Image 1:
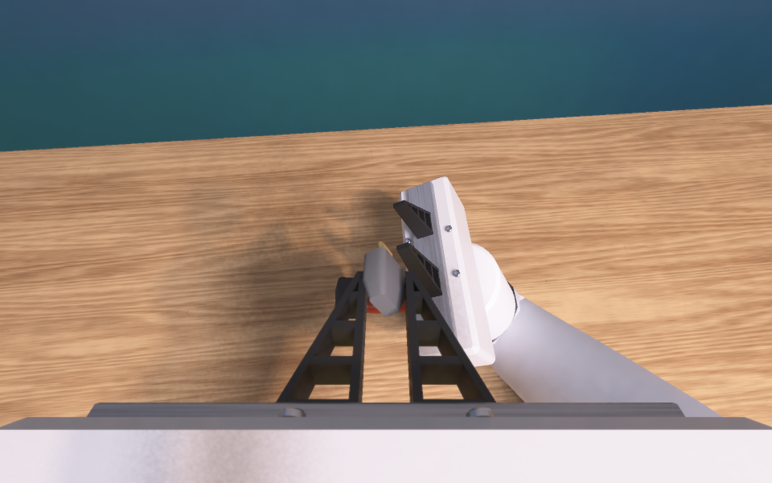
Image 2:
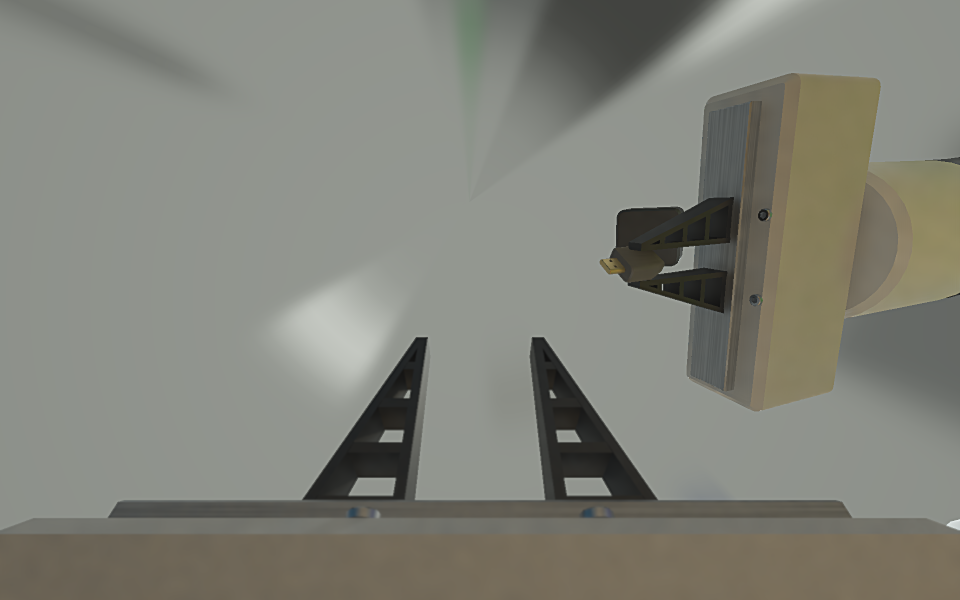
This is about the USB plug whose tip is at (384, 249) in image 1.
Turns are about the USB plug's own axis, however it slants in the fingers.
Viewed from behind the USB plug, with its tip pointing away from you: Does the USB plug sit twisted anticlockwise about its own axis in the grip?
yes
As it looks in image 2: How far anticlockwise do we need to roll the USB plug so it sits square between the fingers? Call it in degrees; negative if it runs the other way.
30
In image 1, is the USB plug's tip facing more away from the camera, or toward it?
away
